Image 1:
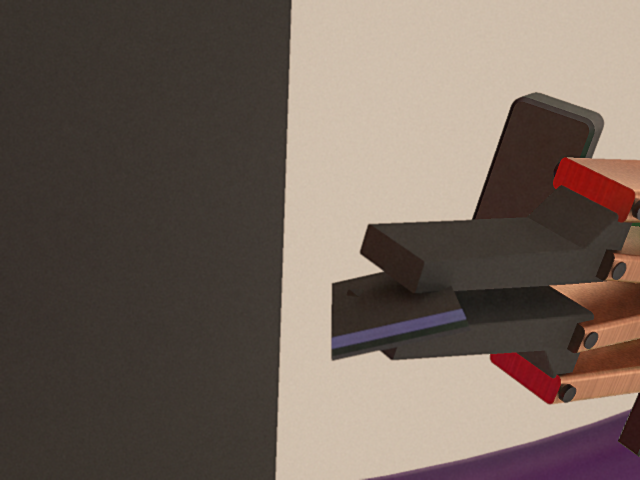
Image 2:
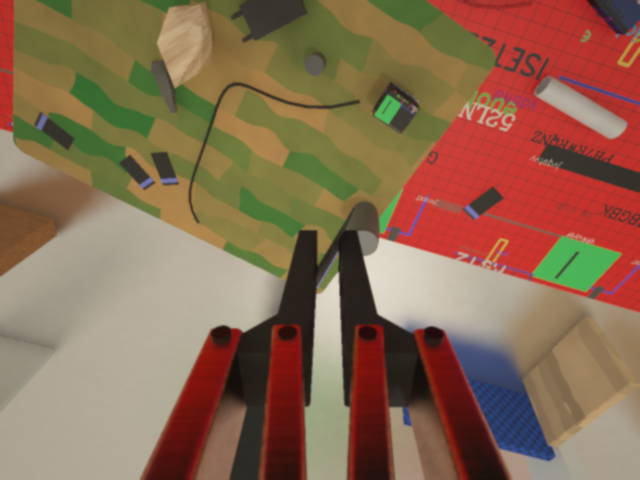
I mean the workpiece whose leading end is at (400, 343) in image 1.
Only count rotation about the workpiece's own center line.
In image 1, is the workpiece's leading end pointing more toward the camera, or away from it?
Toward
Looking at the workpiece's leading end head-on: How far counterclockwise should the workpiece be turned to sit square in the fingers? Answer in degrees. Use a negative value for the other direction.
-29
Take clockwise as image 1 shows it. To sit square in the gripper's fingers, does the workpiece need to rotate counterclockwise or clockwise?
Clockwise
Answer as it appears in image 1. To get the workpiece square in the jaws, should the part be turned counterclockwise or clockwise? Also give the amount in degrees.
Clockwise, 29°
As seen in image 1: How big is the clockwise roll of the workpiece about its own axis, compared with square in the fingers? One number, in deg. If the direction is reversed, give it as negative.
-29
